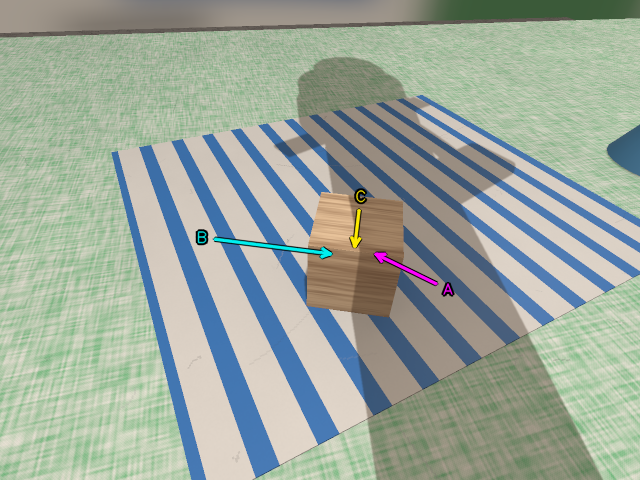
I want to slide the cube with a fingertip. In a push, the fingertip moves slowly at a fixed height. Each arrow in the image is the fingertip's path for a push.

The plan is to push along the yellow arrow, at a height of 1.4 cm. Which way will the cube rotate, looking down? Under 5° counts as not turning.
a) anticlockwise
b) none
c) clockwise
b
